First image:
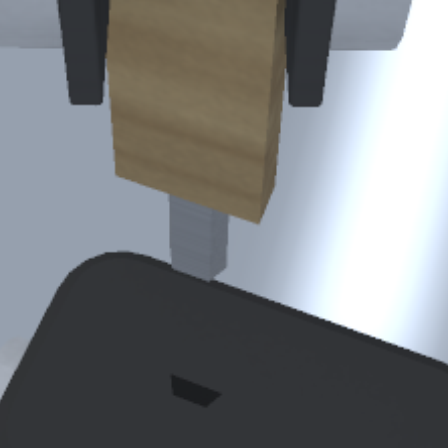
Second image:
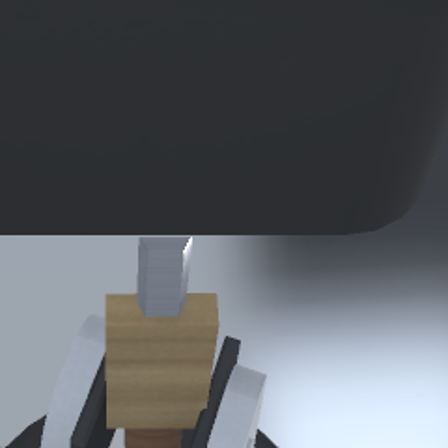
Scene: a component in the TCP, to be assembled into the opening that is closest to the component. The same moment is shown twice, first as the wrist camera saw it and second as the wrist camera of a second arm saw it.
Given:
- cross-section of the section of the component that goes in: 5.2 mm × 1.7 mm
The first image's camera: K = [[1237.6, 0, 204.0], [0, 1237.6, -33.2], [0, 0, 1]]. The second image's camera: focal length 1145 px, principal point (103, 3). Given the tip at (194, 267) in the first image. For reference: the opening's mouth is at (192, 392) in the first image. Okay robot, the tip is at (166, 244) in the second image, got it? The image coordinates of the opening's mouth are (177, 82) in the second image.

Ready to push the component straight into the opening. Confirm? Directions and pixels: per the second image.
Yes. It's lined up and straight, so guide it straight in.
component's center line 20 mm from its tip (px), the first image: (195, 130)
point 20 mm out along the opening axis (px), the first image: (194, 295)
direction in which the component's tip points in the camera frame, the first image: [-0.01, 0.68, 0.74]
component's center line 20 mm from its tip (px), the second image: (159, 338)
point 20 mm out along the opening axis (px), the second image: (167, 216)
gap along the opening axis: 25.0 mm
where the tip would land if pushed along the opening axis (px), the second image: (179, 82)
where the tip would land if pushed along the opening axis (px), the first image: (191, 392)
